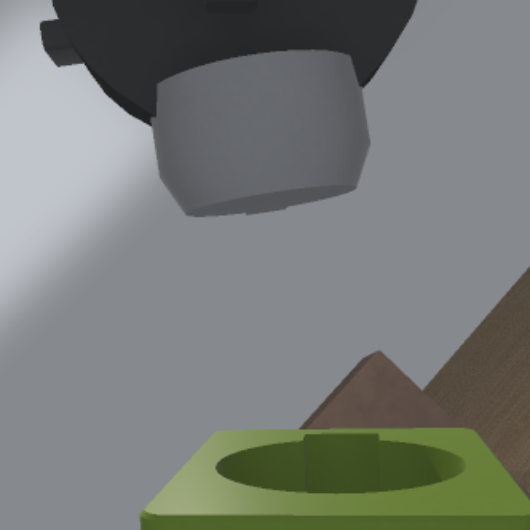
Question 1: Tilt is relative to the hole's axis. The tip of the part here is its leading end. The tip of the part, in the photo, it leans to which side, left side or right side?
right

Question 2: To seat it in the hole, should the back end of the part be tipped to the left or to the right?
right

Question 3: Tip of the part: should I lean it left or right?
Left.

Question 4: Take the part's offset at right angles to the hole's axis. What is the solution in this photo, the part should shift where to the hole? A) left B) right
B
